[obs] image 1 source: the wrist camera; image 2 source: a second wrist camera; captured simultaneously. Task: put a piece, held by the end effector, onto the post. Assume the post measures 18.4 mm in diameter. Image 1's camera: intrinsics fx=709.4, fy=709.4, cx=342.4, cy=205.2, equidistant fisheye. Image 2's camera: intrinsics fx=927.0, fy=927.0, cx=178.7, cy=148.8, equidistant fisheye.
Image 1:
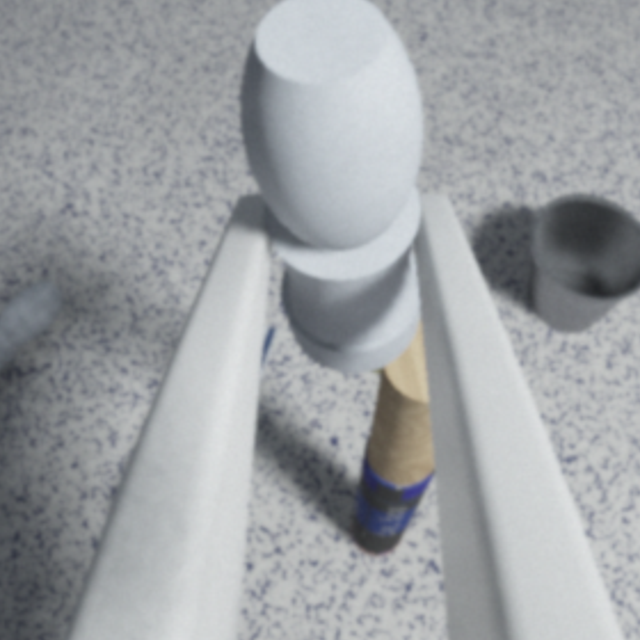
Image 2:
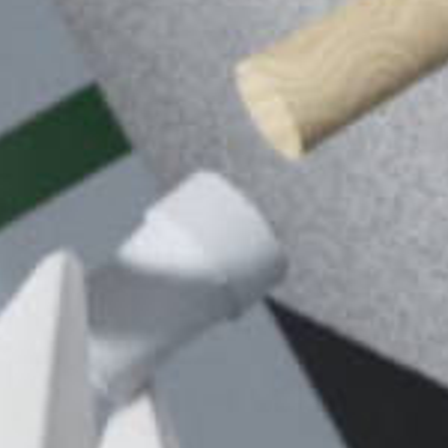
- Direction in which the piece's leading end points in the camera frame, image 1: [0.06, 0.52, 0.85]
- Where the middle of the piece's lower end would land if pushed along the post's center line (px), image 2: x=300, y=188
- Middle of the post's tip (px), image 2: x=267, y=111
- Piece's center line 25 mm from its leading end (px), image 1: x=346, y=246
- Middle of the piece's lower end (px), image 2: x=241, y=226
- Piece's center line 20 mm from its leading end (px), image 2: x=150, y=299
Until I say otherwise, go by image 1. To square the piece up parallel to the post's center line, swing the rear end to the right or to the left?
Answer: Right
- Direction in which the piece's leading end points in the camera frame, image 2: [0.76, -0.58, 0.31]
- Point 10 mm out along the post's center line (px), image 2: x=217, y=141
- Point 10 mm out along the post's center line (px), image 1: x=438, y=334
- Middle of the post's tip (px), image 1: x=431, y=359
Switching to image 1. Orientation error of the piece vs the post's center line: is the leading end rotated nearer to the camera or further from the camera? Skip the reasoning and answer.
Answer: Further
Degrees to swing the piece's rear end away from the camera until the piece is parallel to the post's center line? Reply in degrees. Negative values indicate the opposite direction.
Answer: 9
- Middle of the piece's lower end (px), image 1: x=354, y=311
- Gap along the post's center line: 12.4 mm
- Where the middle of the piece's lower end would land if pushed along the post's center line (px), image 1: x=351, y=344
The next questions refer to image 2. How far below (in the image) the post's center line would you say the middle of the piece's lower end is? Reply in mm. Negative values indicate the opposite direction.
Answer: 14.0
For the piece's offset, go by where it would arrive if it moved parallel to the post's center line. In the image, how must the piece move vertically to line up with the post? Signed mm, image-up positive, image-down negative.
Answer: +14.0 mm
